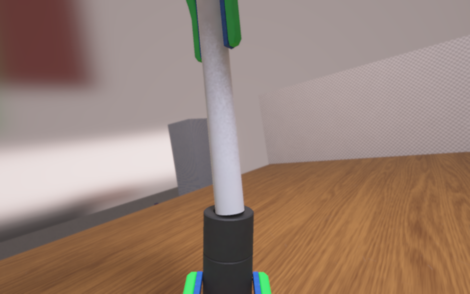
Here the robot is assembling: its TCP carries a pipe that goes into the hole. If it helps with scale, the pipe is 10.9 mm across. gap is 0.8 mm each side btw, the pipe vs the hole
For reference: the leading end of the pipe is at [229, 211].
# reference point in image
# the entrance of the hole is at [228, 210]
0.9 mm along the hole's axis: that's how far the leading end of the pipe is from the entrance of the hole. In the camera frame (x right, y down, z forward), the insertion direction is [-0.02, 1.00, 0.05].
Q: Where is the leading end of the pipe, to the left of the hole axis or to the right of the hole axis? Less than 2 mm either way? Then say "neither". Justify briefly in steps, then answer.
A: Tip at [229, 211], hole at [228, 210]
Gap along the axis ≈ 0.9 mm
Pushed straight in, it lands at [229, 213]
Its miss has a component of 1.2 px right
Scale that way ≈ 2.6 px/mm
Offset = 1.2 / 2.6 = 0.5 mm
=> neither
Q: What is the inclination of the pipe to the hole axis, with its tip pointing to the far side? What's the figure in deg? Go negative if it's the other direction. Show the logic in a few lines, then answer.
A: If it were straight, the pipe would be seen about 72° from end-on
It's seen about 77° from end-on
Its back end leans 77 - 72 = 5° to the far side, so its tip points to the near side
=> -5
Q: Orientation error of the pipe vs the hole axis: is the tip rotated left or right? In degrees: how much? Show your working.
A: Tip at [229, 211]
50 mm back along its center line: [217, 80]
If it were straight, that would be at [232, 76]
The difference has a component of 14.7 px left
At about 2.67 px/mm, that's 14.7 / 2.67 = 5.5 mm
Its back end leans asin(5.5 / 50) = 6° that way, so its tip points right
=> right, 6°
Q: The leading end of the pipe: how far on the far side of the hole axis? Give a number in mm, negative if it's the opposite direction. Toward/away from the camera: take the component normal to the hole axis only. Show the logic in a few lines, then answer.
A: Tip at [229, 211], hole at [228, 210]
Gap along the axis ≈ 0.9 mm
Pushed straight in, it lands at [229, 213]
Its miss has a component of 3.1 px to the near side
Scale that way ≈ 0.86 px/mm
Offset = 3.1 / 0.86 = 3.6 mm
=> -3.6
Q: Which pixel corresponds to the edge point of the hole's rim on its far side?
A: [228, 205]
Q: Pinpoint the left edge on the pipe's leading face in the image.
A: [215, 212]
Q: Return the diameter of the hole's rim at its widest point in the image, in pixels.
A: 32 px
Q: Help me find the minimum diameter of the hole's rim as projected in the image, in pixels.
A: 10 px
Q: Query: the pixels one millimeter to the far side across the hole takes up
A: 0.8
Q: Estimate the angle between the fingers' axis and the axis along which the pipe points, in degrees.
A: 0°
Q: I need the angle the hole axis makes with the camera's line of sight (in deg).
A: 72°
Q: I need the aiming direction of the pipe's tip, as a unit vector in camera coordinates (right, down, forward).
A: [0.09, 0.99, -0.04]
